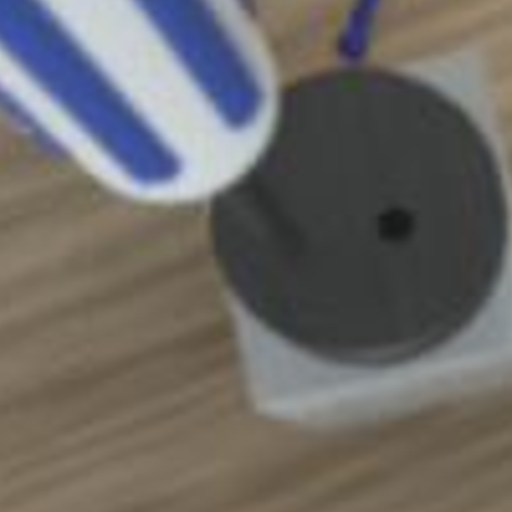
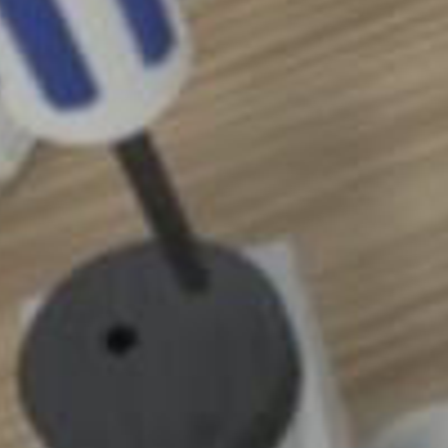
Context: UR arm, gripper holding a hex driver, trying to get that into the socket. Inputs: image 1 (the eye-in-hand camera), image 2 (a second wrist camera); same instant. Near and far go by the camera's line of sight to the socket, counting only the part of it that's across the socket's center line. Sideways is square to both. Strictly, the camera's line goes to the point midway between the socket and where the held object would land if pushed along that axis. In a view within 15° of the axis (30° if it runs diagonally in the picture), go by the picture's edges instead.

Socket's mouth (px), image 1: (395, 224)
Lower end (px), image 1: (290, 248)
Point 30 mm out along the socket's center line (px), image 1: (362, 170)
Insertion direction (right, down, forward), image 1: [-0.04, 0.04, 1.00]
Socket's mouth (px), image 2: (119, 338)
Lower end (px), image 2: (196, 281)
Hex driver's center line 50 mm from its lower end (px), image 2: (86, 45)
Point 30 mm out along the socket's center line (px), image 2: (41, 200)
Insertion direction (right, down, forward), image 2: [0.04, 0.52, 0.85]
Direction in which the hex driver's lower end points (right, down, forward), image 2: [0.00, 0.43, 0.90]
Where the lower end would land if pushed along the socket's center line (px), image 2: (208, 309)
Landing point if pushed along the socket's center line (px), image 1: (300, 257)
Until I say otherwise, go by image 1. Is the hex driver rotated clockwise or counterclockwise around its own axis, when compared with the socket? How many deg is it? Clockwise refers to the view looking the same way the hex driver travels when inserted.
Unclear from this view: probably between 30.0 degrees clockwise and 3.0 degrees counterclockwise. I'd look again from closer, or from another side.
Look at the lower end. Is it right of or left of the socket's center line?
Left
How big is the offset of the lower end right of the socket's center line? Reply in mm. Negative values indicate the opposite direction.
-10.4
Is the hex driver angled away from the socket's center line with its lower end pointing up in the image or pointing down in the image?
Down
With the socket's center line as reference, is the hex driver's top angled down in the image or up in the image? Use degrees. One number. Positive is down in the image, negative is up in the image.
-5.9
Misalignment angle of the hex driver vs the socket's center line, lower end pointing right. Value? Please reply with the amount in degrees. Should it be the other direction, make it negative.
2.6
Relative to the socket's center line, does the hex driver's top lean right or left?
Left
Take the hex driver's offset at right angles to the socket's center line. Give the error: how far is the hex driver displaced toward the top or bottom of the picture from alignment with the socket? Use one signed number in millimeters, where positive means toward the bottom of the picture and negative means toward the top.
+3.7 mm
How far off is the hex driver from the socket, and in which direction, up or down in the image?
3.7 mm down
